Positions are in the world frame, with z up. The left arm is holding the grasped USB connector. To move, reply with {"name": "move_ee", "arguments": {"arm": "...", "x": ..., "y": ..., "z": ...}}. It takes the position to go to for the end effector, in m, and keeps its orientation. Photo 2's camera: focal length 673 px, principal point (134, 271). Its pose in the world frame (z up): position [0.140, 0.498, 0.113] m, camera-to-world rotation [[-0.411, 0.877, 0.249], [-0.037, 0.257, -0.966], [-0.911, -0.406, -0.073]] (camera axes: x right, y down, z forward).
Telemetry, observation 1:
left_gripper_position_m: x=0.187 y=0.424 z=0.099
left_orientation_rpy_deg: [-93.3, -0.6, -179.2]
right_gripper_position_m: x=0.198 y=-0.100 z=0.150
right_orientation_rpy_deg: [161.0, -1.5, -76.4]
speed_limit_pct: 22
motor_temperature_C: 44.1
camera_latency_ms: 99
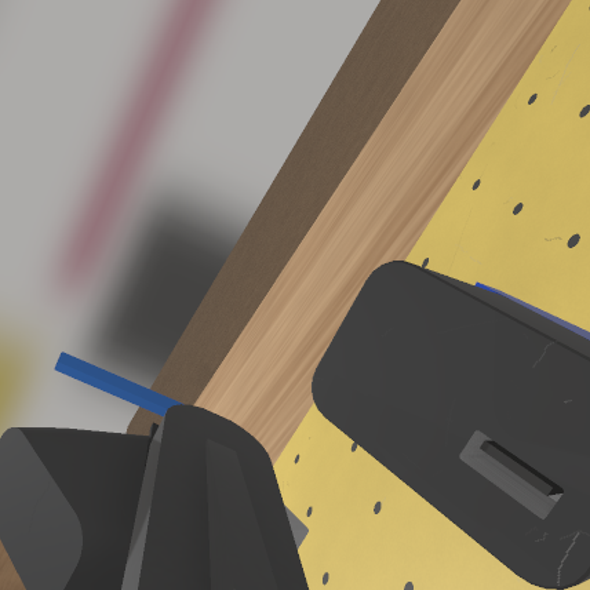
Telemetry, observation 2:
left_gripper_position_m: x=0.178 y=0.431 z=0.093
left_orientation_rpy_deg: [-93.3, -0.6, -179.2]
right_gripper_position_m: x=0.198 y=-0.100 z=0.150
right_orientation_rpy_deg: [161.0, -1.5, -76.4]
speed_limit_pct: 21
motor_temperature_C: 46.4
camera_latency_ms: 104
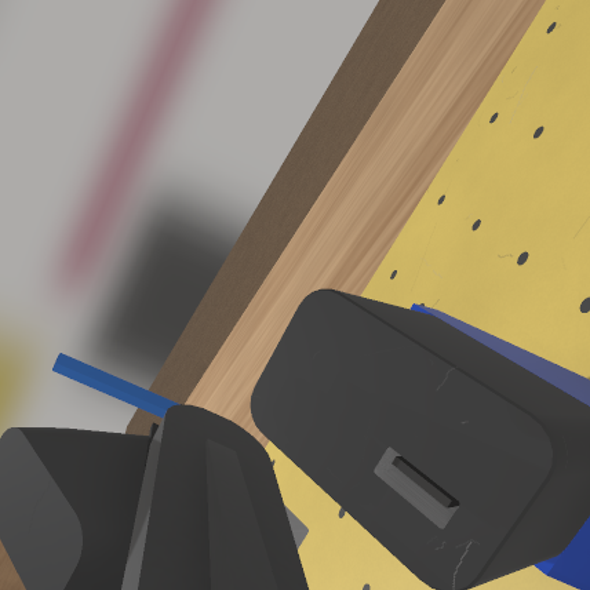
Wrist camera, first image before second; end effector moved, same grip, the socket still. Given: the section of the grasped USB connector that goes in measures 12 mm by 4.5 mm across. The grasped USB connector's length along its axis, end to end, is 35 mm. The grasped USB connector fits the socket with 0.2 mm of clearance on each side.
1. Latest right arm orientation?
[161.0, -1.5, -76.4]
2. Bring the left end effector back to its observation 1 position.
{"name": "move_ee", "arguments": {"arm": "left", "x": 0.187, "y": 0.424, "z": 0.099}}
